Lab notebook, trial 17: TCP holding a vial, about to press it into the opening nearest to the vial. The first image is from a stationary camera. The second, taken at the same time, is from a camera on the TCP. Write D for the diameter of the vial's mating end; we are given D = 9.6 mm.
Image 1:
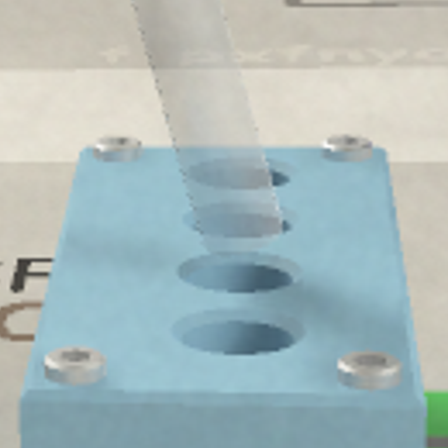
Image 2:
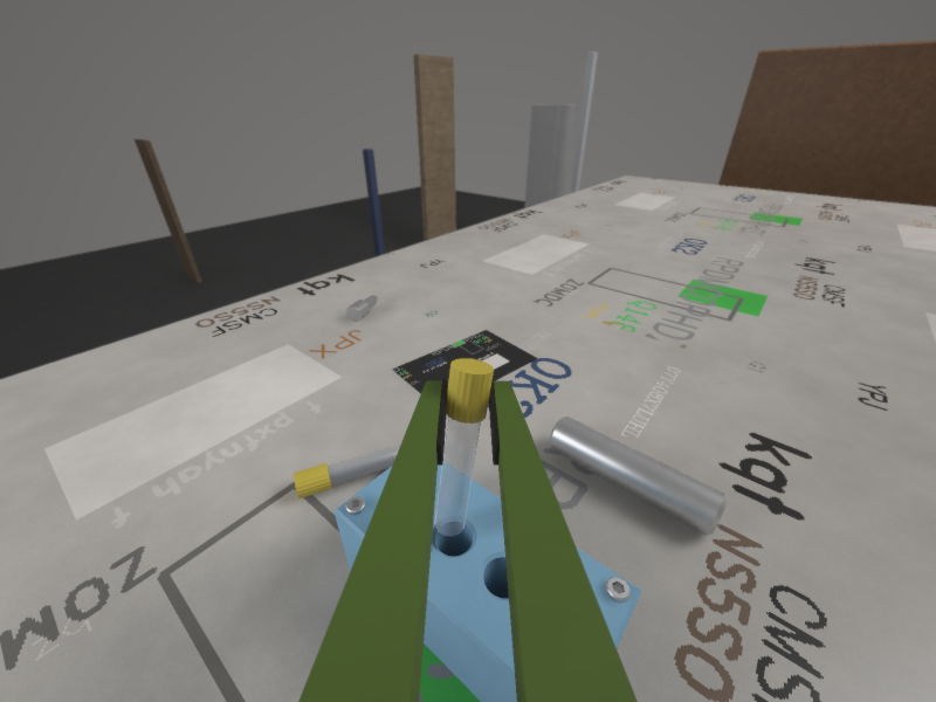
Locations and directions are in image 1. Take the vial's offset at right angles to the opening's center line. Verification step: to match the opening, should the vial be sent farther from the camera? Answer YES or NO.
YES
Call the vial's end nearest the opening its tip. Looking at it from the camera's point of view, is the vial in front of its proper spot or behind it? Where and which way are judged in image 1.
front
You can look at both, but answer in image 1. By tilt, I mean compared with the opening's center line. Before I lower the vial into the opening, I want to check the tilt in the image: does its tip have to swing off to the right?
No
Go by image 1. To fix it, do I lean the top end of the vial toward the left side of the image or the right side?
Right side
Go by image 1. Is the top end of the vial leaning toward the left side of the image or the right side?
Left side
